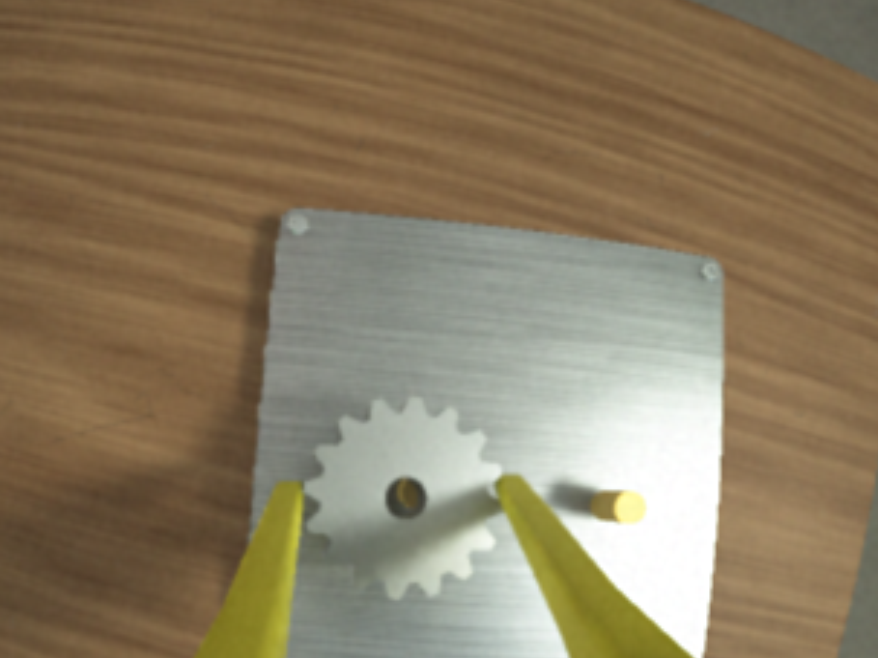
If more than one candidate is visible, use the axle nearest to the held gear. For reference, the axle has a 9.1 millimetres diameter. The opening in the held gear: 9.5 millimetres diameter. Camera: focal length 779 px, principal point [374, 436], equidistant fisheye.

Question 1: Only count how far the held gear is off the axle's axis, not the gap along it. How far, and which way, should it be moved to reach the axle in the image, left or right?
6 mm right
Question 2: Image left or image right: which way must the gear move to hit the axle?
Image right
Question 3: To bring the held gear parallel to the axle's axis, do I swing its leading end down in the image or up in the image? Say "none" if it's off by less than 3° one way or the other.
none
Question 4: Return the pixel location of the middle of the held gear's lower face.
[397, 497]
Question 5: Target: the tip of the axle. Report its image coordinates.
[421, 492]
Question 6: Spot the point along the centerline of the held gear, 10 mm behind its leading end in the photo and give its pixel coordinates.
[404, 497]
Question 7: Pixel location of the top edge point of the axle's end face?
[421, 473]
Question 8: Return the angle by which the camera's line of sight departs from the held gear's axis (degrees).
7.9°
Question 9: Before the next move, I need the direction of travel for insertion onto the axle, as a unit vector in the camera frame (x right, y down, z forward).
[-0.03, 0.06, 1.00]
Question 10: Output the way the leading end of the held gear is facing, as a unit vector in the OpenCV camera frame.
[-0.11, 0.06, 0.99]
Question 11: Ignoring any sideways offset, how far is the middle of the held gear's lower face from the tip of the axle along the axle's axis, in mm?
Unclear from nearly end-on: about 0 to 10 mm. A look from the side would settle it.
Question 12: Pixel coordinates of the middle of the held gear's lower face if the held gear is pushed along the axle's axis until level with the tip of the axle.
[397, 497]
